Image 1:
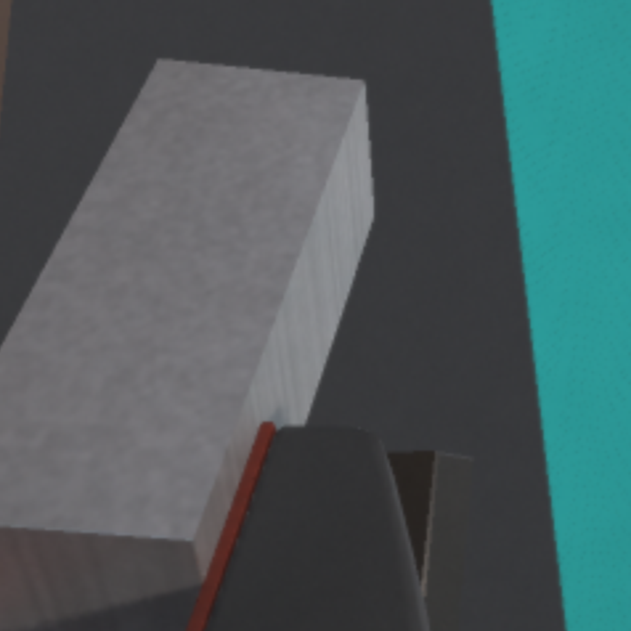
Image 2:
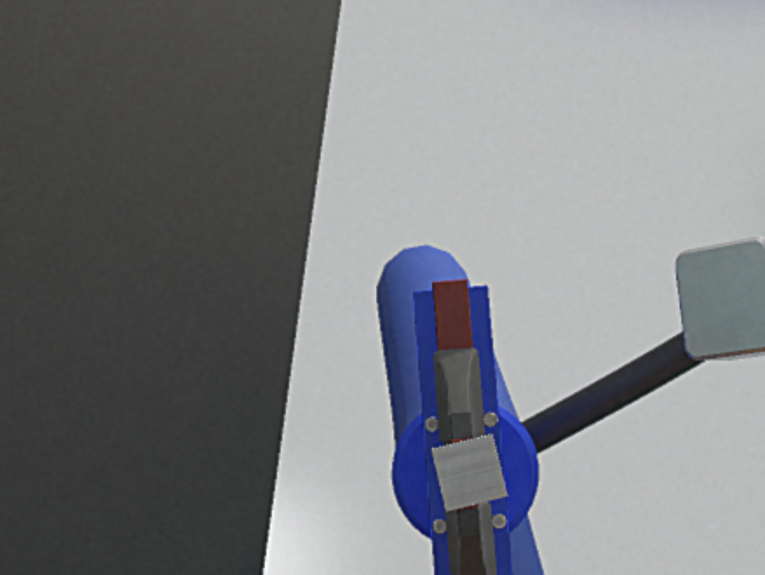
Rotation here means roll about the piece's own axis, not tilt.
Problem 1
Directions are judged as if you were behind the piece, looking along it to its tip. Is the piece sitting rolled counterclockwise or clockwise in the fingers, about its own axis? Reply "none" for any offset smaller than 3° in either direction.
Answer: clockwise

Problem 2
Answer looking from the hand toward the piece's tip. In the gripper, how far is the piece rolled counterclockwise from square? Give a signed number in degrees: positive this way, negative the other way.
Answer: -9

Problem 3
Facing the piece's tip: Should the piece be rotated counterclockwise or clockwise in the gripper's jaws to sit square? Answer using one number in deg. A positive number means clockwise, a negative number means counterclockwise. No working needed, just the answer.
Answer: +9

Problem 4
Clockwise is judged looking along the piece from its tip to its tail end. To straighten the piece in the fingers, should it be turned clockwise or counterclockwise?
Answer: clockwise
